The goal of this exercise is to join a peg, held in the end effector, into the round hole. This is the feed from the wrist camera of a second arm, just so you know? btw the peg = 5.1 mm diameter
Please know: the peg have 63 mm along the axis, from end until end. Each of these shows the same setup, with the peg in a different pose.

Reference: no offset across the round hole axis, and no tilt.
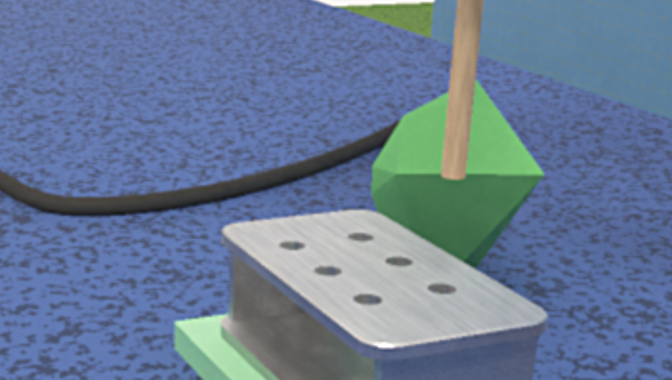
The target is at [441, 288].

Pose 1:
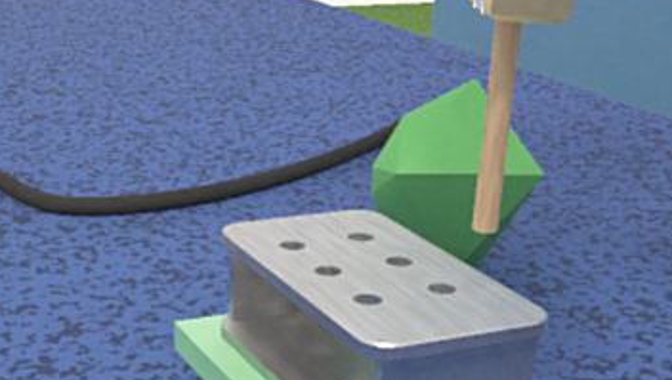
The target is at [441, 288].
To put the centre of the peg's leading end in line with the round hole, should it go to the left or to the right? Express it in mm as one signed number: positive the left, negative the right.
7.5
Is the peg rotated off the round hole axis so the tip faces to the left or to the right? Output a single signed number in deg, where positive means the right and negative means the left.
0

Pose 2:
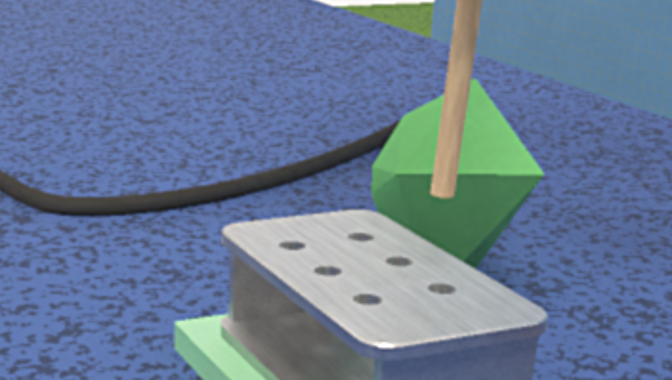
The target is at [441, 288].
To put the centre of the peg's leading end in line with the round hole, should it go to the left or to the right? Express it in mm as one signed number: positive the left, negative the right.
-1.9
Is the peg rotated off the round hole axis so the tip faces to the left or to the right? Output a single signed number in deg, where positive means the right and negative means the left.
-2

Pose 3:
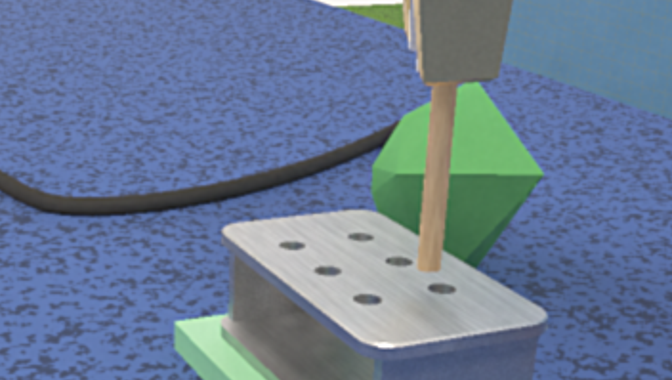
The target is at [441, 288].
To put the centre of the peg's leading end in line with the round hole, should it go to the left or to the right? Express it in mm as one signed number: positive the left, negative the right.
-3.2
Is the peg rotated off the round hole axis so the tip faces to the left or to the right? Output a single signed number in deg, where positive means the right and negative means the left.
0

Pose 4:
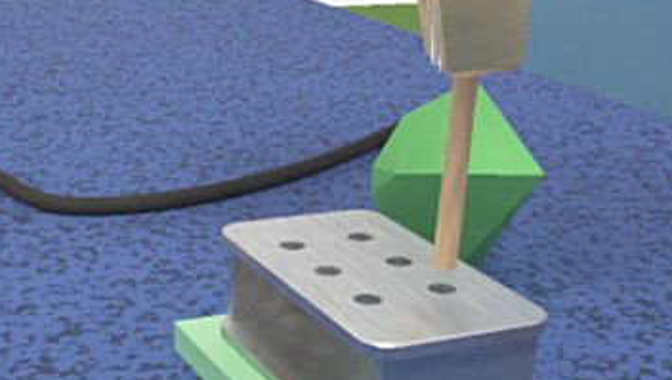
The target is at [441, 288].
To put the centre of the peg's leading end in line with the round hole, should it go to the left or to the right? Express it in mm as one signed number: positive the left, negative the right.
0.0
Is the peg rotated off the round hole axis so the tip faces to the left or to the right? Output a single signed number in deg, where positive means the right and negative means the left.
-1

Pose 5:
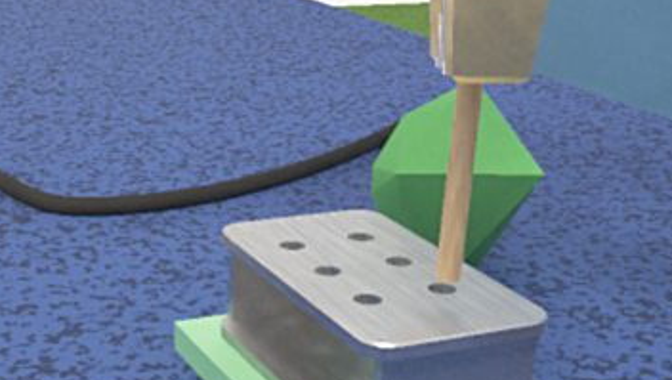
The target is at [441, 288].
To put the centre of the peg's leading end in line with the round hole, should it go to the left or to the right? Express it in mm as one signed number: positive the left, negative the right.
1.0
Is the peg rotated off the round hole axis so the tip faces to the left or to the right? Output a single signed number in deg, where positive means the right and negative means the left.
-1

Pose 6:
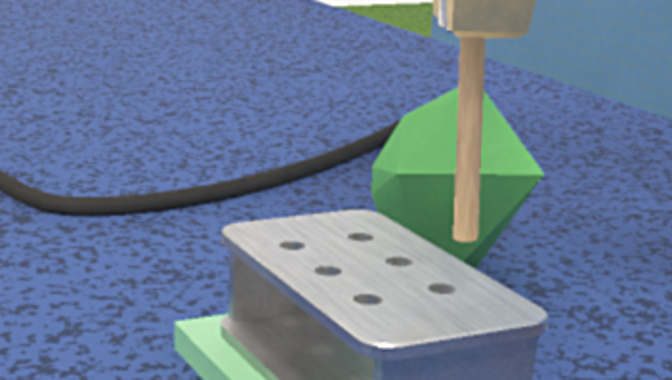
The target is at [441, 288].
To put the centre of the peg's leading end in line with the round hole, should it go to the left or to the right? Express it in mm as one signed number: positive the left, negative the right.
3.9
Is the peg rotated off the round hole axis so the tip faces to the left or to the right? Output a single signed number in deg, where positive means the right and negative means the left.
4

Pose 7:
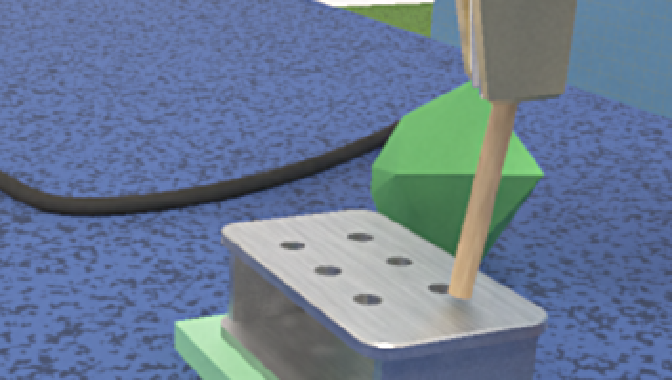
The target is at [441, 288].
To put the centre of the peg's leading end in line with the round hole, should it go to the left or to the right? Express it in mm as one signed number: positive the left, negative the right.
3.8
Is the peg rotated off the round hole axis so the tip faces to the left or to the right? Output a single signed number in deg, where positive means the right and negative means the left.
-7
